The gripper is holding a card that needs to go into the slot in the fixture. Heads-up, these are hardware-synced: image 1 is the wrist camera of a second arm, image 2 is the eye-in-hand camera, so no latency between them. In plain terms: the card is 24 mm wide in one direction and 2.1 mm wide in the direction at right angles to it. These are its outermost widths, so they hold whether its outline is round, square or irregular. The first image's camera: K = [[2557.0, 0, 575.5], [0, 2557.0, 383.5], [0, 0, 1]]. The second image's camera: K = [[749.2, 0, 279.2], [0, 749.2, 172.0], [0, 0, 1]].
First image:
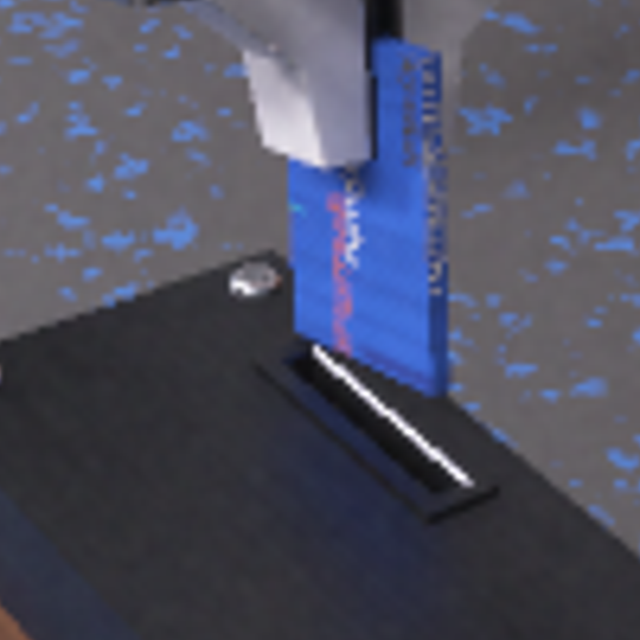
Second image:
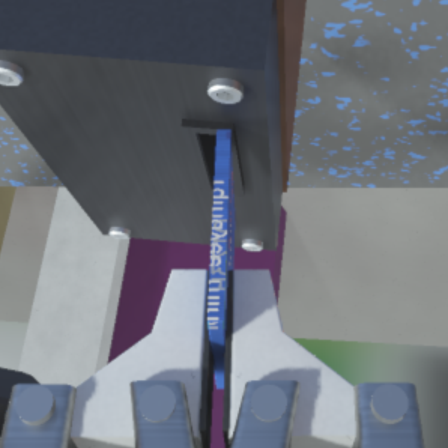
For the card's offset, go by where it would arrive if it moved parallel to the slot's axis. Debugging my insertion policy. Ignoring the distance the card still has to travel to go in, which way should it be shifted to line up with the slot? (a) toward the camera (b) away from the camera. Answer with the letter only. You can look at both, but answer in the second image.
b
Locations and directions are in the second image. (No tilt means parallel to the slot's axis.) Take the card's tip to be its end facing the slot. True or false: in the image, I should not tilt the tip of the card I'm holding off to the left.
True
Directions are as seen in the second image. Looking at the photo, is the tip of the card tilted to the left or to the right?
To the left.
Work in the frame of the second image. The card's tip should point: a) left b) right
b
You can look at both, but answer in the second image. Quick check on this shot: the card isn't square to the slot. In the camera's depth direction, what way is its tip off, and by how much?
Away from the camera, 15.4°
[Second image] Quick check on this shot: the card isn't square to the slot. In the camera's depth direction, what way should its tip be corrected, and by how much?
Toward the camera, 15.4°
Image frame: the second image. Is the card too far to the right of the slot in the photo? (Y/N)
Y
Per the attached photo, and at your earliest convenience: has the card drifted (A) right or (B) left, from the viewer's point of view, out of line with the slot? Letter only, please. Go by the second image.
A
